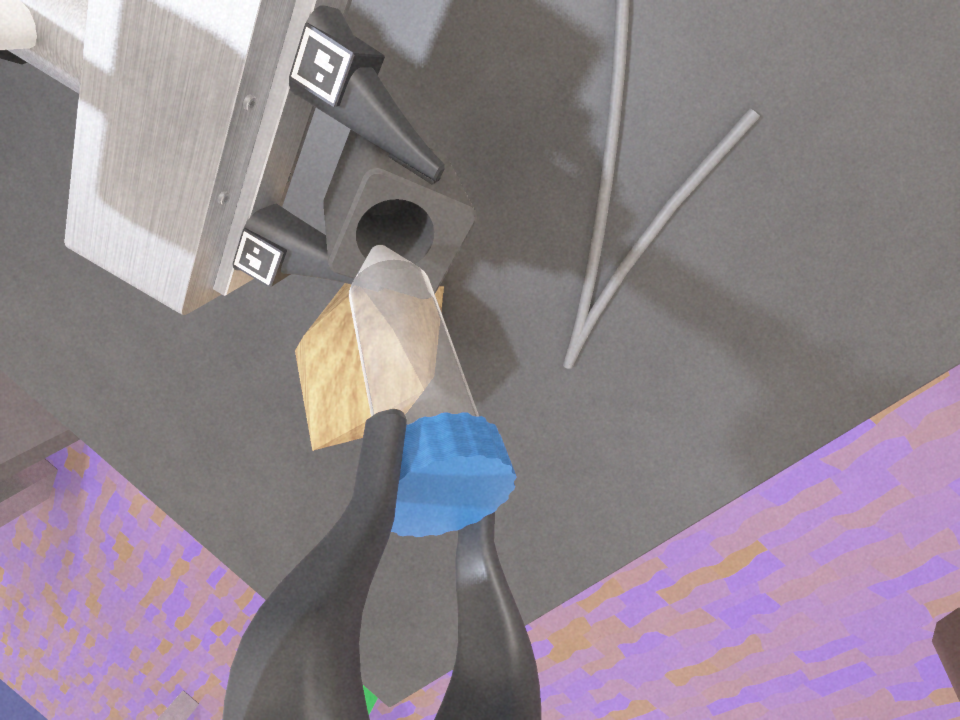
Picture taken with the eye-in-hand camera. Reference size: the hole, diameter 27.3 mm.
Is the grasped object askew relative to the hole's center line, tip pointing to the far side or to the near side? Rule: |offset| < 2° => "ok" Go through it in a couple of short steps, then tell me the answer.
Tip at (379, 252)
50 mm back along its center line: (408, 356)
If it were straight, that would be at (401, 351)
The difference has a component of 7.3 px to the far side
At about 2.76 px/mm, that's 7.3 / 2.76 = 2.6 mm
Its rear end leans asin(2.6 / 50) = 3° that way, so its tip points to the near side
So: Near side
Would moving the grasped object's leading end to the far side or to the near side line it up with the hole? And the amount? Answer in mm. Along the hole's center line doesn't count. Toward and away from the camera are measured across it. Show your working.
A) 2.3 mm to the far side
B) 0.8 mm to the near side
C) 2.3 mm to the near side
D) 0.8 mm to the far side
Tip at (379, 252), hole at (395, 236)
Gap along the axis ≈ 9.9 mm
Pushed straight in, it lands at (376, 238)
Its miss has a component of 2.0 px to the near side
Scale that way ≈ 2.58 px/mm
Offset = 2.0 / 2.58 = 0.8 mm
So: D
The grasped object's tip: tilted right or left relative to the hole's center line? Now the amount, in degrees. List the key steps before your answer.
Tip at (379, 252)
50 mm back along its center line: (408, 356)
If it were straight, that would be at (401, 351)
The difference has a component of 5.4 px right
At about 3.76 px/mm, that's 5.4 / 3.76 = 1.4 mm
Its rear end leans asin(1.4 / 50) = 2° that way, so its tip points left
So: Left, 2°
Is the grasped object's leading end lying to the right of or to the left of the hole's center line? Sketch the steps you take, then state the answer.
Tip at (379, 252), hole at (395, 236)
Gap along the axis ≈ 9.9 mm
Pushed straight in, it lands at (376, 238)
Its miss has a component of 19.4 px left
Scale that way ≈ 2.9 px/mm
Offset = 19.4 / 2.9 = 6.7 mm
So: Left
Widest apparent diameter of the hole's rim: 78 px
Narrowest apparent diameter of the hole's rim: 70 px
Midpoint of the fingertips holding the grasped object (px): (438, 443)
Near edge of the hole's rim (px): (387, 200)
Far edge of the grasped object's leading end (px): (381, 260)
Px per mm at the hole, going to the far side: 2.6
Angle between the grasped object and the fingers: 23°
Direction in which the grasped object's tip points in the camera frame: [-0.28, -0.69, 0.66]
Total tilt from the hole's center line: 3°
